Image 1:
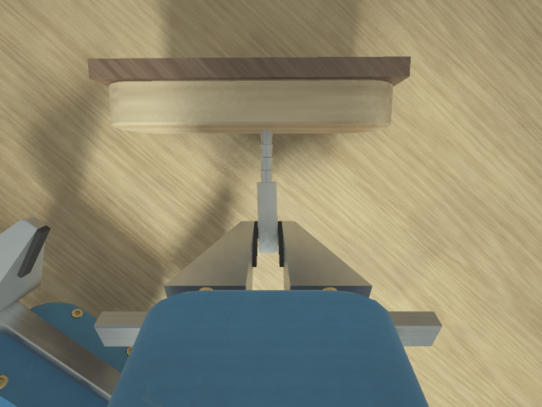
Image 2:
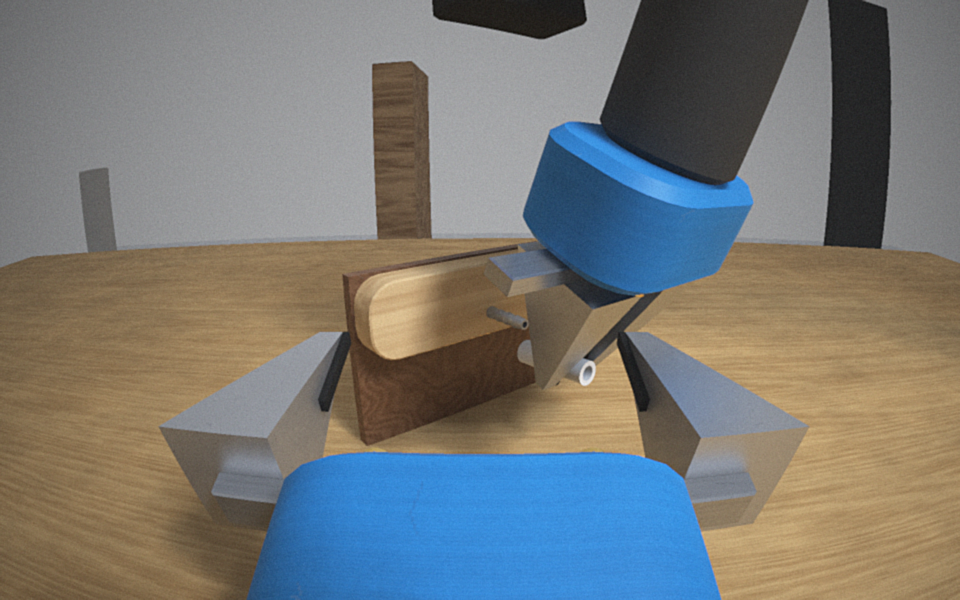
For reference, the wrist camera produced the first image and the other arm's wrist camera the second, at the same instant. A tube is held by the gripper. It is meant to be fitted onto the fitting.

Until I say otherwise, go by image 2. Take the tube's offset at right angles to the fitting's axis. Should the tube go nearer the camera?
Yes
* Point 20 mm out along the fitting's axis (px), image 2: (561, 338)
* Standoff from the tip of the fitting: 1 mm
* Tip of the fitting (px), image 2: (524, 324)
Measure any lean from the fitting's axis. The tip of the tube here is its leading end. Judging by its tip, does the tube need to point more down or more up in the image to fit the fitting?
up
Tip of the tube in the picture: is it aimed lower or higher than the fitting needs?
lower
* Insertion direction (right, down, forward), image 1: [0.00, -0.99, -0.14]
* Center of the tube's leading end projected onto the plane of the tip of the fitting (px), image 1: (266, 180)
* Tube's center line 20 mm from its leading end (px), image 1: (267, 224)
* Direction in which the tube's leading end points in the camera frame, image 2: [-0.65, -0.18, 0.74]
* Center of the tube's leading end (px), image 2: (525, 351)
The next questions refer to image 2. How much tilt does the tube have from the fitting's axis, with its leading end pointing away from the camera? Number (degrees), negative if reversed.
-1
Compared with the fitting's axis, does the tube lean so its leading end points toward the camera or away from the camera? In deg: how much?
1° toward
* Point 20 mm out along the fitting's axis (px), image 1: (266, 228)
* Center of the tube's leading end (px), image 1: (266, 182)
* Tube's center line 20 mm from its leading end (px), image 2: (562, 364)
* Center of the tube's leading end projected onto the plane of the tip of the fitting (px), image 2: (524, 350)
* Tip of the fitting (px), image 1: (266, 182)
